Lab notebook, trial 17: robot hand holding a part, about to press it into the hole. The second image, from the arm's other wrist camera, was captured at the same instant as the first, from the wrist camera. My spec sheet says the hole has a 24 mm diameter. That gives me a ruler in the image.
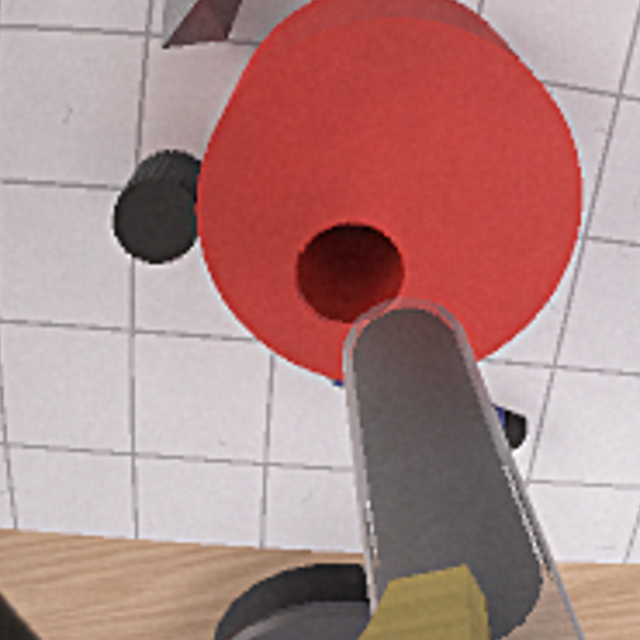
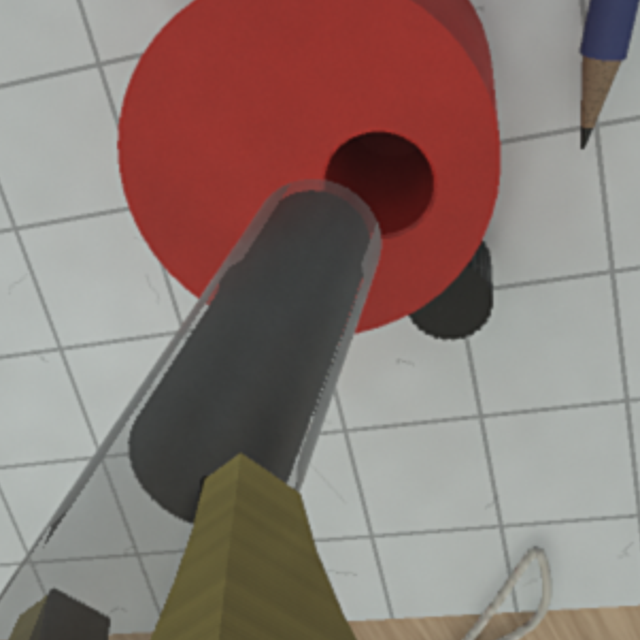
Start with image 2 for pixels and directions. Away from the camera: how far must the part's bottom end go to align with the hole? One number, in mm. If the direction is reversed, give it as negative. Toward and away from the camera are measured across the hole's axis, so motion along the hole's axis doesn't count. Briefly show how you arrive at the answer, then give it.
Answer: Image 2: tip at (317, 238), hole at (378, 185)
Image 1: tip at (405, 355), hole at (350, 275)
Let g be the gap along the axis, d the offset away from image 2's camera, and s the offset to the right in image 2
s ≈ -8.8 mm
In image 2 it looks 11.2 mm out along the axis: 0.36 g + 0.93 d + 0.05 s = 11.2
In image 1 it looks 14.4 mm out along the axis: 0.39 g - 0.51 d + 0.76 s = 14.4
Solving: g = 46.8 mm, d = -5.6 mm
Final answer: 5.6
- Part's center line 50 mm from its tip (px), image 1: (443, 510)
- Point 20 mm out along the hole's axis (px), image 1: (352, 314)
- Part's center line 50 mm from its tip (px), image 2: (244, 385)
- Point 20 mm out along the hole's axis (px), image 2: (370, 220)
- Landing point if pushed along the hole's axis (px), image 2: (345, 152)
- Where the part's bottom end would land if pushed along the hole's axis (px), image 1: (392, 256)
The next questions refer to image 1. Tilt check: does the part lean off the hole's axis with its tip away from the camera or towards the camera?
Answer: Away
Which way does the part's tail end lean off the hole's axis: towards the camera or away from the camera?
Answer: Towards
